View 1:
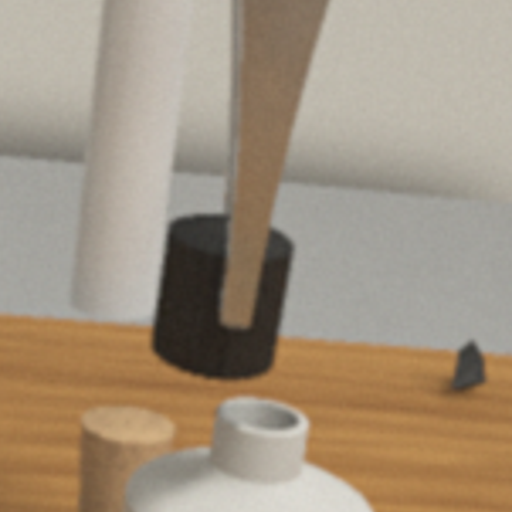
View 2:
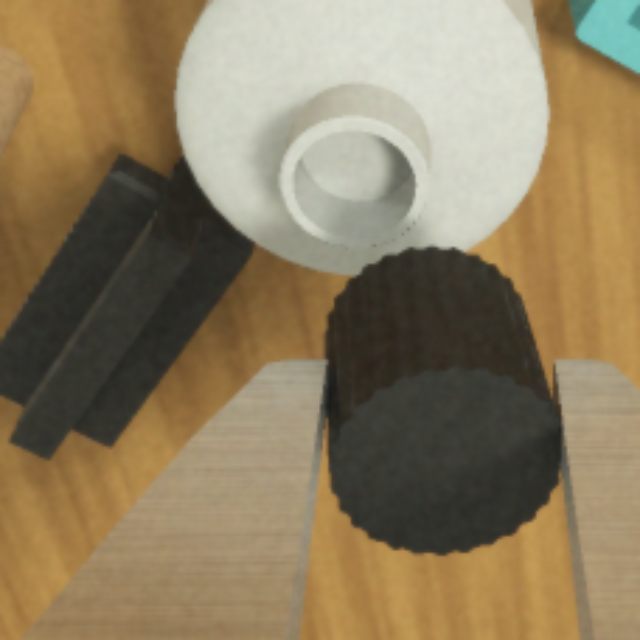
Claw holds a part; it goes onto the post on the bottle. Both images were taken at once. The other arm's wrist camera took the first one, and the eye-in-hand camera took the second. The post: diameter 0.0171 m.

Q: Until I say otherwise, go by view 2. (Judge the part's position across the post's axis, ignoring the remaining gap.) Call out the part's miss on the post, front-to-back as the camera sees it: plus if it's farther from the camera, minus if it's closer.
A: +10.3 mm

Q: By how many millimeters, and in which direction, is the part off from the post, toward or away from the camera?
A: 10.3 mm away from the camera

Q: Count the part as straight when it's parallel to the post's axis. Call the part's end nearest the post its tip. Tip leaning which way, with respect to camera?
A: Away from the camera.

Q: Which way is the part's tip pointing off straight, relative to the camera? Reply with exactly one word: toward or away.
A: away

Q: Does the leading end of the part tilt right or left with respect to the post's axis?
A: Left

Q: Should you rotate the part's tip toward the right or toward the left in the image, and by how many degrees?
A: Toward the right, 6°
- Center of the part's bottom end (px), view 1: (211, 352)
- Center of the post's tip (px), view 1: (261, 415)
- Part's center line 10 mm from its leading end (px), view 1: (220, 300)
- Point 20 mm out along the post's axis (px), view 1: (275, 310)
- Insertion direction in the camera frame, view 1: [-0.11, 0.98, 0.14]
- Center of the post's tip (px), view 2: (354, 185)
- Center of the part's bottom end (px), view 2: (427, 334)
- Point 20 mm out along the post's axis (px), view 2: (341, 282)
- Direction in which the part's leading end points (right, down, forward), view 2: [-0.13, -0.47, 0.87]
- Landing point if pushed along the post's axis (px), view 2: (428, 268)
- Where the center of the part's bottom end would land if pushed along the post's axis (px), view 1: (202, 425)

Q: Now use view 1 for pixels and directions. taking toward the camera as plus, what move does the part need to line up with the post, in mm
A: -9.1 mm

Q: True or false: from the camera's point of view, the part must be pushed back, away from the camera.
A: True
